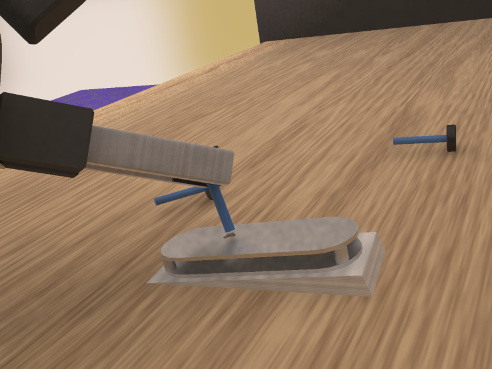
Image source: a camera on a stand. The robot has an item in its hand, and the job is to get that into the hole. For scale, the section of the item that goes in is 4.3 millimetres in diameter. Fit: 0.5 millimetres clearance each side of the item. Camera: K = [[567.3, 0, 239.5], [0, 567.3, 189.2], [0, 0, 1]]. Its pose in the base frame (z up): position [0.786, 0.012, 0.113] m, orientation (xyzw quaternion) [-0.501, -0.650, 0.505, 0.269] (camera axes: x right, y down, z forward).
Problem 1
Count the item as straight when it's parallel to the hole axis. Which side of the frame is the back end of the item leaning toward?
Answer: Left

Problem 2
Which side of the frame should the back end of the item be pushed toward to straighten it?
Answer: Right

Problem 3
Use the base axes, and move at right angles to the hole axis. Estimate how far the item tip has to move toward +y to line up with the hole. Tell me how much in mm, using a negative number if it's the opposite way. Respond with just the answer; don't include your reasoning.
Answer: -2.0

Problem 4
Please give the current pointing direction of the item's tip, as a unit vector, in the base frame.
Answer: [0.15, 0.28, -0.95]

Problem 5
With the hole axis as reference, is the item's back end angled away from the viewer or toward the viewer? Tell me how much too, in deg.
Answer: Away, 12.8°

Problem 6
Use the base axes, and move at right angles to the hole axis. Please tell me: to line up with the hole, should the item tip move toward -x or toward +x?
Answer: -x

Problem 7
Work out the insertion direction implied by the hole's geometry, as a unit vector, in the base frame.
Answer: [0.00, 0.09, -1.00]
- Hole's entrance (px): [229, 235]
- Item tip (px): [230, 230]
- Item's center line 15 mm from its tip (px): [217, 197]
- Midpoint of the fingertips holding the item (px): [217, 170]
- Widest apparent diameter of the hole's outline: 13 px
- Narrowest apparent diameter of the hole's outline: 5 px
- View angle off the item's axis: 81.2°
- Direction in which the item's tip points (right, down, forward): [0.35, 0.93, 0.09]
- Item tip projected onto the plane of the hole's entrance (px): [232, 237]
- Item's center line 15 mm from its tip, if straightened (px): [221, 197]
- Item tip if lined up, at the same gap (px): [227, 228]
